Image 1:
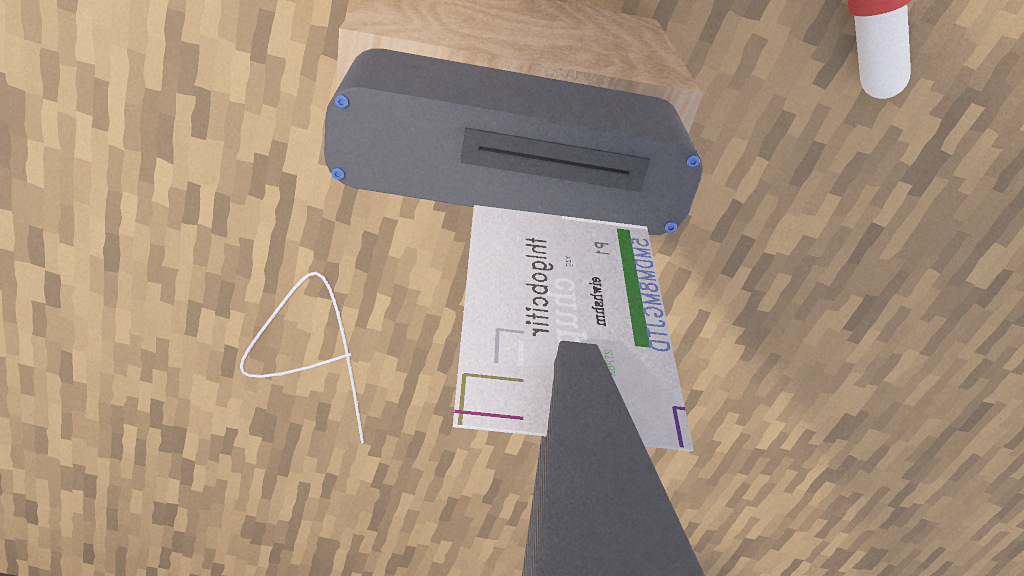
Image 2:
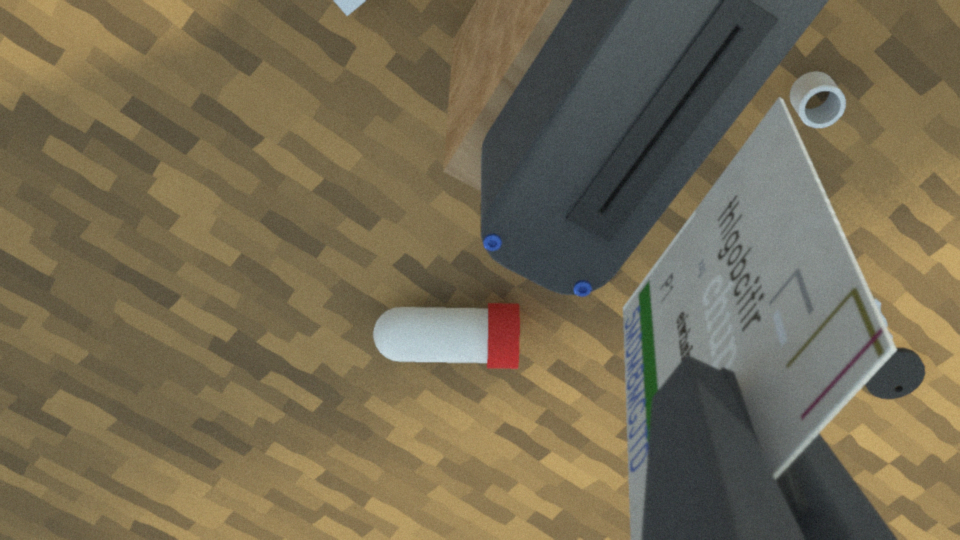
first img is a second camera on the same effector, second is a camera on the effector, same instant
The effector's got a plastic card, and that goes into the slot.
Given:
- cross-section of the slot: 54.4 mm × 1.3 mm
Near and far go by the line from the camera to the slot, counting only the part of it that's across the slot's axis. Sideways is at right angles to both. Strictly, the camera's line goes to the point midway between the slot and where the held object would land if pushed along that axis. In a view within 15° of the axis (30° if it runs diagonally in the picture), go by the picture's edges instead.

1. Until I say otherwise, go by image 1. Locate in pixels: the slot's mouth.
[555, 161]
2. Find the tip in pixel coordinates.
[561, 216]
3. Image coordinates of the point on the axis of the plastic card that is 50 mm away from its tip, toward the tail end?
[567, 327]
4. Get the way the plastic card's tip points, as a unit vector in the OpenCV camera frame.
[0.01, -0.65, 0.76]
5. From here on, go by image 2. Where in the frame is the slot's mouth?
[666, 125]
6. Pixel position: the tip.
[698, 209]
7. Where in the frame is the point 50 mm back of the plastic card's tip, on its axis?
[723, 345]
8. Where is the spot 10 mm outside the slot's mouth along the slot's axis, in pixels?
[673, 143]
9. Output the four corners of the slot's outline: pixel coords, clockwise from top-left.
[733, 29], [738, 32], [605, 211], [601, 209]
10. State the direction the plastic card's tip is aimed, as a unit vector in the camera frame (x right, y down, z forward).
[0.10, -0.48, 0.87]
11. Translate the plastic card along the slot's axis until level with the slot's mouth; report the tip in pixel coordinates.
[666, 124]
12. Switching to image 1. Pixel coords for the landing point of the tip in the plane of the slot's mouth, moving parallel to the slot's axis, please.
[554, 161]
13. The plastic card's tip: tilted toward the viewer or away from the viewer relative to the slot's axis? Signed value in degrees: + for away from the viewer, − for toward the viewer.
-6
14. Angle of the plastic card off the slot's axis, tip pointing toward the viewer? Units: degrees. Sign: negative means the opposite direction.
6
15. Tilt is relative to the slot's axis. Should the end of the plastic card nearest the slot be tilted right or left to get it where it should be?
left
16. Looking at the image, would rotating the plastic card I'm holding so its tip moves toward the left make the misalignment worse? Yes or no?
No
